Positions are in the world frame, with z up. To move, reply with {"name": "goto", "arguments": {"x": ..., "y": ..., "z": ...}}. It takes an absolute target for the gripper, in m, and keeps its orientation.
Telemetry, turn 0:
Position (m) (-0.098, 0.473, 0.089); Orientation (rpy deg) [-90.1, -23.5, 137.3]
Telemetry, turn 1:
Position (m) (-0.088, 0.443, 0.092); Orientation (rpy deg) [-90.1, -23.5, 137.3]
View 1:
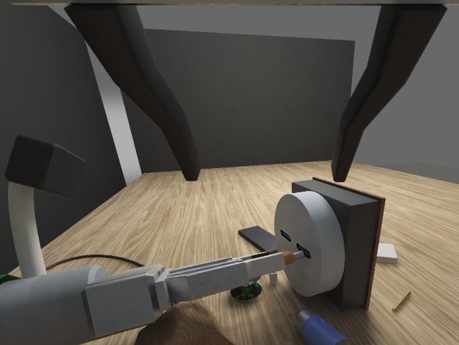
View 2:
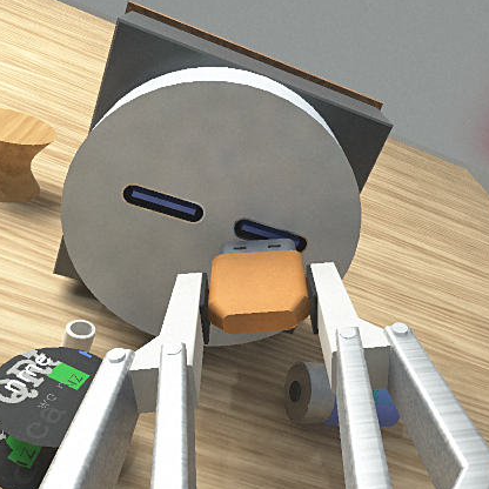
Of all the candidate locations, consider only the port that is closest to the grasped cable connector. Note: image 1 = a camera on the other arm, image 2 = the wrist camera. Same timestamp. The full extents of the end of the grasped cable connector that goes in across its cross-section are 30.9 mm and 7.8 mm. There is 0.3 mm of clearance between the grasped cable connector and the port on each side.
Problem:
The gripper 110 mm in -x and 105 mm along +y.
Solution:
{"name": "goto", "arguments": {"x": -0.198, "y": 0.548, "z": 0.092}}
